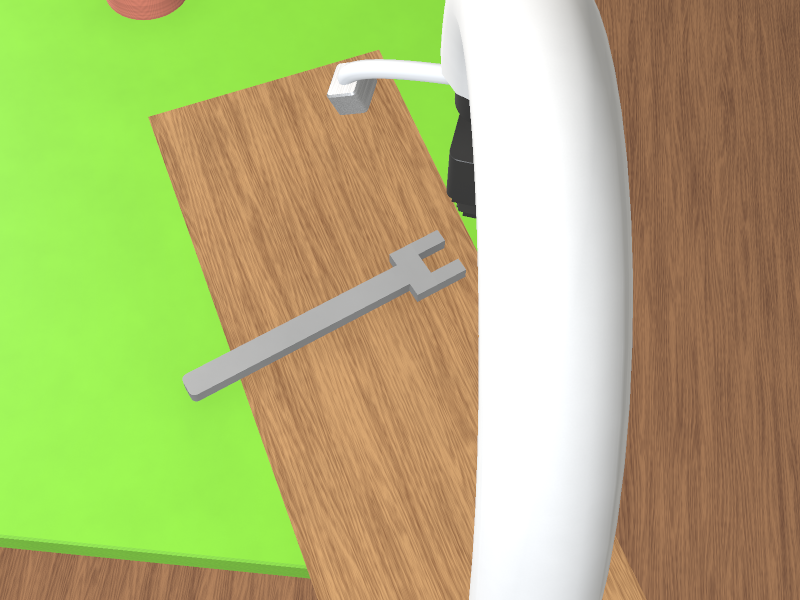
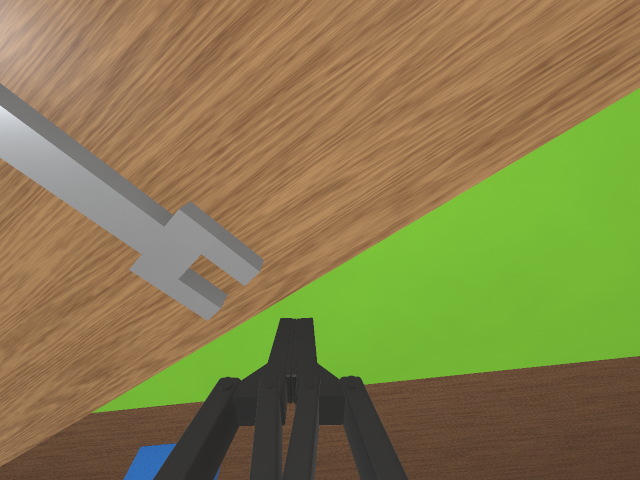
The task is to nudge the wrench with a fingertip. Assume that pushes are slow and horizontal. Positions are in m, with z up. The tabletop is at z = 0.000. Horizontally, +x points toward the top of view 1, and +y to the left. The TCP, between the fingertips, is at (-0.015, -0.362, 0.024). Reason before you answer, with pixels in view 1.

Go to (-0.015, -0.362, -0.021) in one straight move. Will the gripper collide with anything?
Path of the gripper's tip: (474, 209) to (470, 238)
Height above the table: 0.024 m to -0.021 m
After 0.025 m, a finger hits the table at (463, 223).
Answer: Yes
